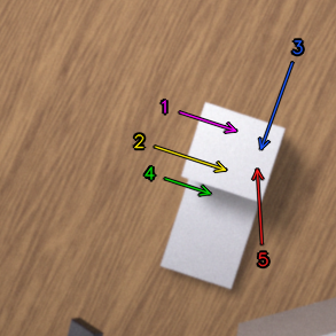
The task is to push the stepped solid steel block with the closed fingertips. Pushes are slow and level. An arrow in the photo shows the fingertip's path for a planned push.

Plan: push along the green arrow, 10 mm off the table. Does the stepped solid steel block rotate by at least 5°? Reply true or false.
true
